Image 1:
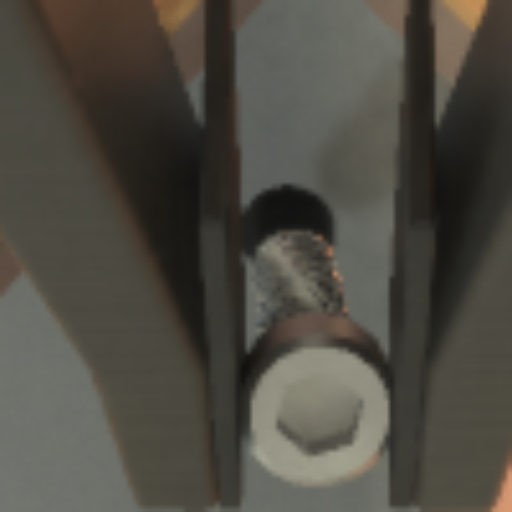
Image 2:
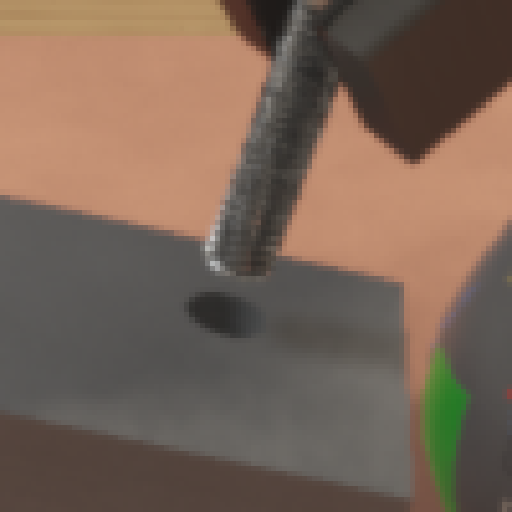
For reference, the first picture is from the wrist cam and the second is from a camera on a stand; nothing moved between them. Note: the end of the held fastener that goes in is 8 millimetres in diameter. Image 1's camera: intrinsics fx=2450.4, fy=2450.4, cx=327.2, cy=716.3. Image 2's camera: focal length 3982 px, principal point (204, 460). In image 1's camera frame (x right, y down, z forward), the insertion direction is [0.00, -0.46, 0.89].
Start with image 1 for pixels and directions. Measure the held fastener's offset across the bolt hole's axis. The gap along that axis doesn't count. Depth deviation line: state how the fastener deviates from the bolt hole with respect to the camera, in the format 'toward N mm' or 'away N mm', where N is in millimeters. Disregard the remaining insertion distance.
away 1.4 mm
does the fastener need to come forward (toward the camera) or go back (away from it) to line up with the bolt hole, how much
forward, 1.4 mm
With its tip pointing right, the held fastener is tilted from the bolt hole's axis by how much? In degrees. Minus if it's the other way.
-3
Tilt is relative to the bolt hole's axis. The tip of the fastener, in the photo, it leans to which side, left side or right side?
left
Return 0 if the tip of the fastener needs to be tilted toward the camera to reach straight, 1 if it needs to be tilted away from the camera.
0
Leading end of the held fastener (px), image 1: (294, 270)
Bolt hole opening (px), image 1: (288, 232)
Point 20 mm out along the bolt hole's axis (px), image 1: (285, 297)
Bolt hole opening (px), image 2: (227, 314)
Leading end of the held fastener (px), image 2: (237, 263)
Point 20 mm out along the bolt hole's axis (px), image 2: (270, 159)
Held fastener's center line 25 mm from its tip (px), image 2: (307, 70)
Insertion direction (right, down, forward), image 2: [-0.23, 0.82, 0.52]
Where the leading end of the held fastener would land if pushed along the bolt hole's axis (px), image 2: (221, 320)
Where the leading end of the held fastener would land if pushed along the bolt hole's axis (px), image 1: (295, 247)
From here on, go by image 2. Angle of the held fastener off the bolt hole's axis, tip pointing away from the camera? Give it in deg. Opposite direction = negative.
1
